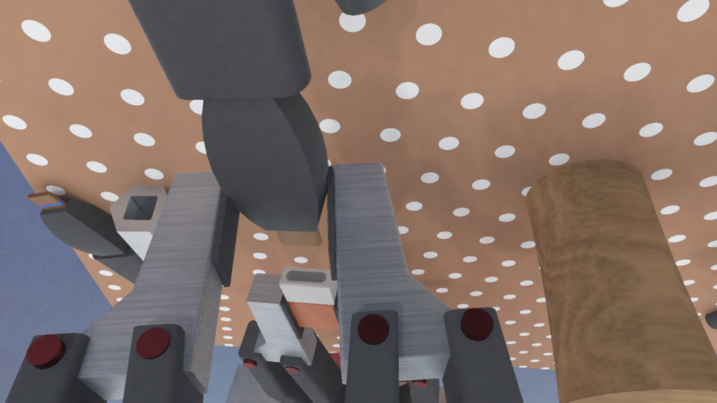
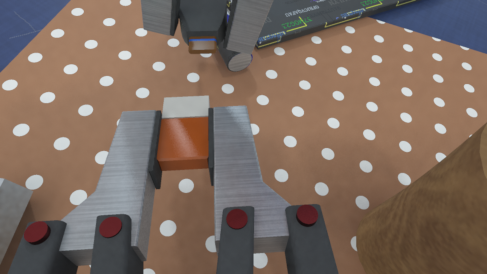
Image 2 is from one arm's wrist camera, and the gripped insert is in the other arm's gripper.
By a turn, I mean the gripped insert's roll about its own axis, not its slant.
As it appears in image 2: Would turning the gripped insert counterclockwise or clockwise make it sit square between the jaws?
clockwise
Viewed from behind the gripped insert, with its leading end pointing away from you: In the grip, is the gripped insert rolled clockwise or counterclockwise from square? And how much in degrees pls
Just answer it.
12.3 degrees clockwise
